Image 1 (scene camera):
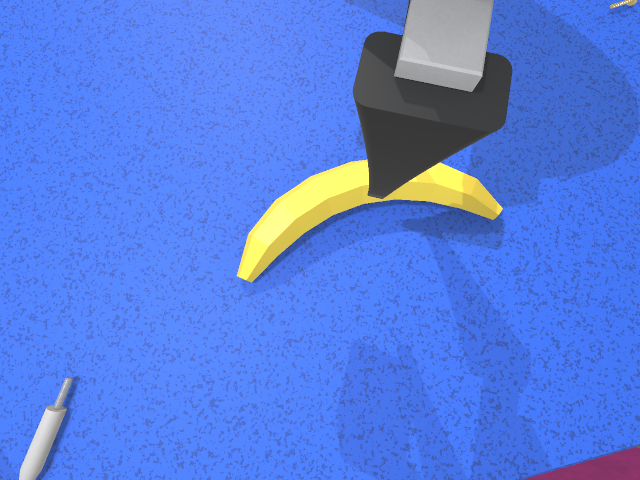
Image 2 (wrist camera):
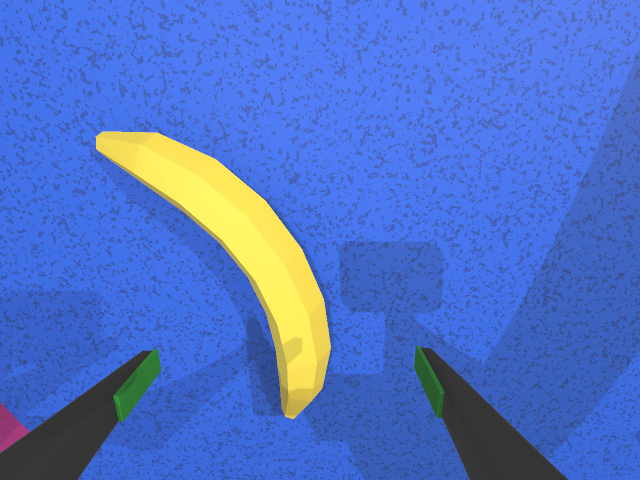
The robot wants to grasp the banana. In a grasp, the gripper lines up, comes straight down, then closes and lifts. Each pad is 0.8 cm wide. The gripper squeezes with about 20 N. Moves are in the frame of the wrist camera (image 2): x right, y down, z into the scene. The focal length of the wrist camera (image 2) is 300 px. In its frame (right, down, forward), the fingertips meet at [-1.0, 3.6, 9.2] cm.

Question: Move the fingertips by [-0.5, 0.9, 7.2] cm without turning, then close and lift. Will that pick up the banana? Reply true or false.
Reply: true
